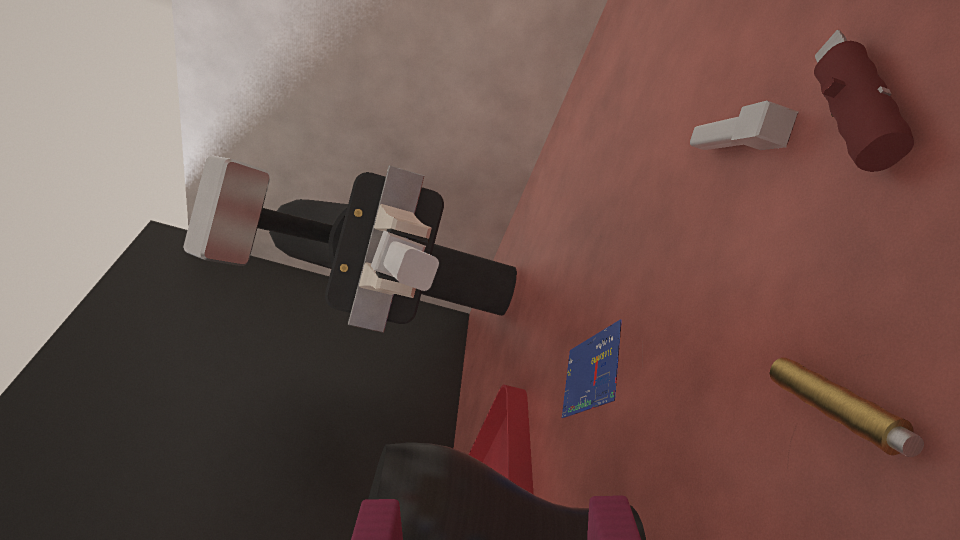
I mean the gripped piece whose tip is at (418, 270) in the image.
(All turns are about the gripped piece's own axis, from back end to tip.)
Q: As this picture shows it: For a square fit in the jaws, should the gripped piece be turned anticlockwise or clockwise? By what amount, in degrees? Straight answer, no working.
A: 5 degrees anticlockwise
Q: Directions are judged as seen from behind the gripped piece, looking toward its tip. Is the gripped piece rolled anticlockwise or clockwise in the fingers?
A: Anticlockwise
